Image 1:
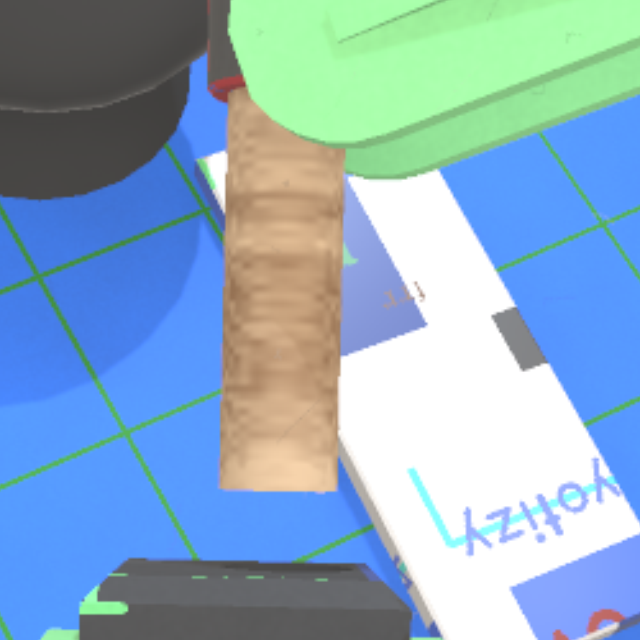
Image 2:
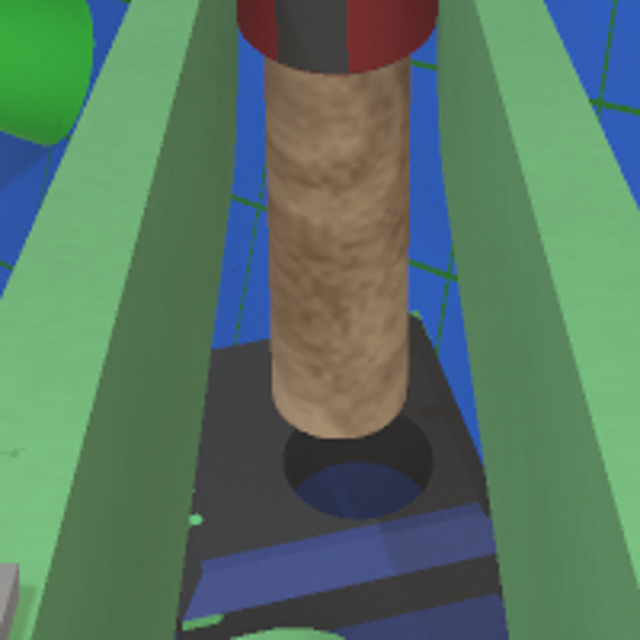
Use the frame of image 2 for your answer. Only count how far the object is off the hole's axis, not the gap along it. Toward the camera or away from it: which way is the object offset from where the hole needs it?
Away
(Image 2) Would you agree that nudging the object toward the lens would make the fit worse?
No
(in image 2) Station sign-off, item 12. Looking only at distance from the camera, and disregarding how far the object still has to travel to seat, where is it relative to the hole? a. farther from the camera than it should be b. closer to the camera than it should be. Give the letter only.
a
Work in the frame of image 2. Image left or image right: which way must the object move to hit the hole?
Image right
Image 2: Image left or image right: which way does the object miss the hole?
Image left
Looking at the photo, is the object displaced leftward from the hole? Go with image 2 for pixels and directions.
Yes
